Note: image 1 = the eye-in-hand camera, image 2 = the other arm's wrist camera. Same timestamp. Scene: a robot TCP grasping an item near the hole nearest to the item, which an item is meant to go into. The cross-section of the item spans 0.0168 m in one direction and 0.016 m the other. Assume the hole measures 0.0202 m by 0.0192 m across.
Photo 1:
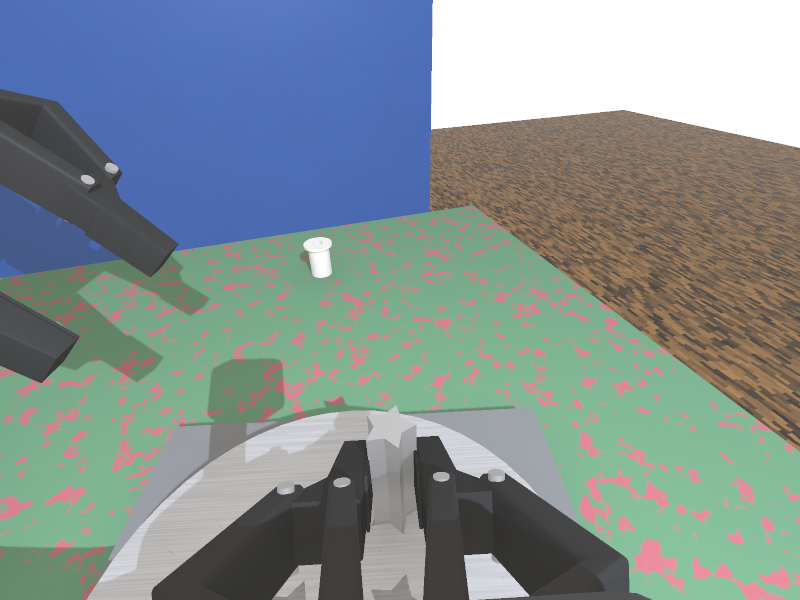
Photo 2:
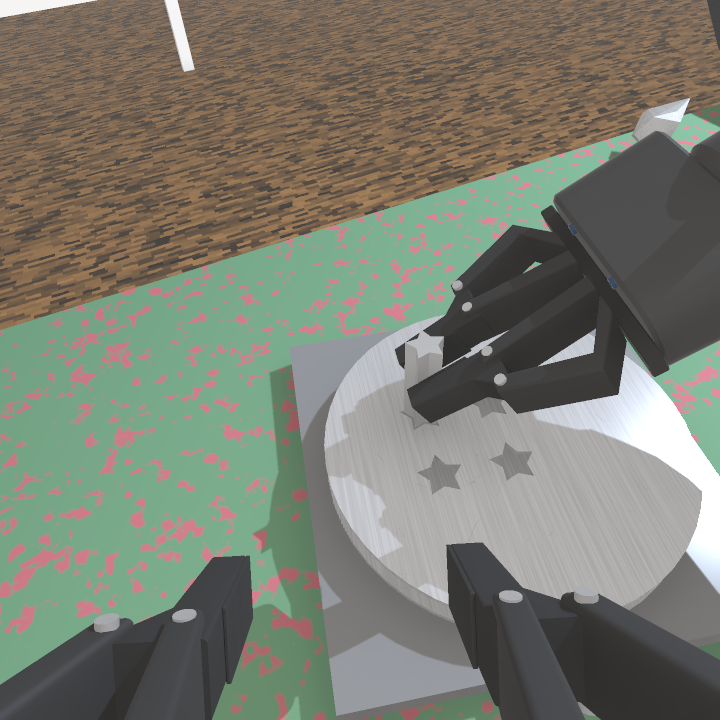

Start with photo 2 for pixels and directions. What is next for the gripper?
It's lined up and straight, so guide it straight in.
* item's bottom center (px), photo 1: (393, 507)
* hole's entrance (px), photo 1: (393, 508)
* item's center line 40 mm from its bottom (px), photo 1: (389, 441)
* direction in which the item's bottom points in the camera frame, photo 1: [0.03, 0.83, 0.56]
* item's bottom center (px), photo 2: (422, 413)
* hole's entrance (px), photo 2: (422, 413)
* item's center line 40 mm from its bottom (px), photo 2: (425, 357)
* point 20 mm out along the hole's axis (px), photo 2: (423, 387)
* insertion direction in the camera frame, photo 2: [0.05, 0.67, 0.74]
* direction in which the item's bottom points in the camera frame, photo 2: [0.04, 0.67, 0.74]
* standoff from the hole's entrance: 0.2 mm
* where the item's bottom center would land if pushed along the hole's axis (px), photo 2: (422, 413)
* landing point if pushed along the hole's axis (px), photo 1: (393, 508)
